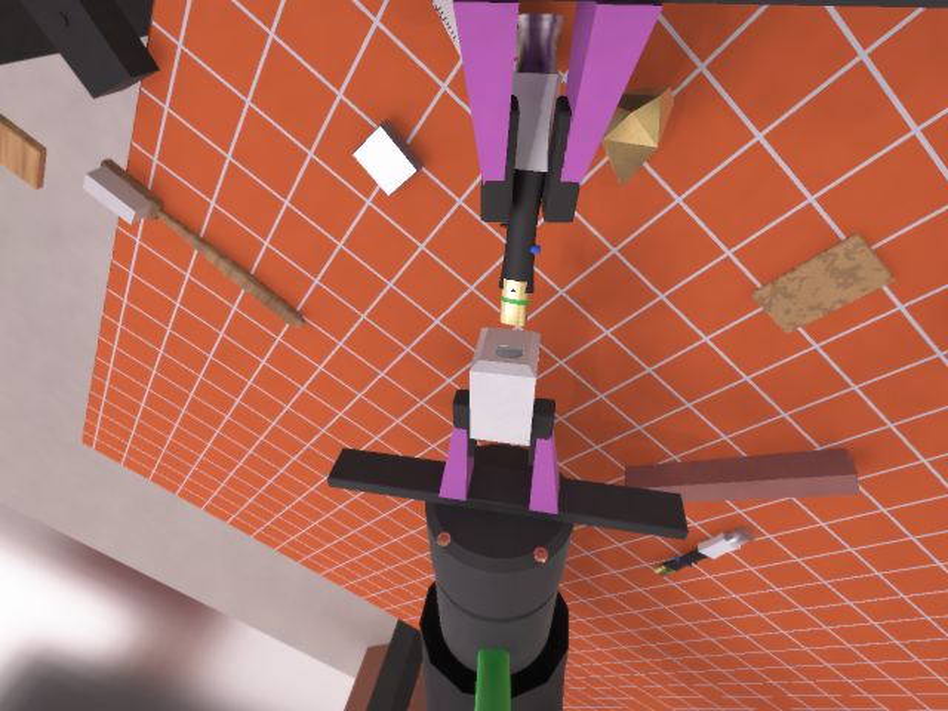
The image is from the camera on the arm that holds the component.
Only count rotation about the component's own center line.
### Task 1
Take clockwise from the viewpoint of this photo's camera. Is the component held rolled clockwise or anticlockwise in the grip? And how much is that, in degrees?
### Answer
22.6° clockwise

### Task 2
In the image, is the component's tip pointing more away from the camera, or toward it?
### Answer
Away

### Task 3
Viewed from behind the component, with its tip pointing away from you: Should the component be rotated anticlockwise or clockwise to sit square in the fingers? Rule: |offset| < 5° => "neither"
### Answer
Anticlockwise

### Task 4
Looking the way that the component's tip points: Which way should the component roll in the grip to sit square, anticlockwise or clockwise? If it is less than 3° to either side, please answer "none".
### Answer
Anticlockwise

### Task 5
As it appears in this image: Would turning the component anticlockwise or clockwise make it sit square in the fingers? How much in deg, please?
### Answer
22.6° anticlockwise
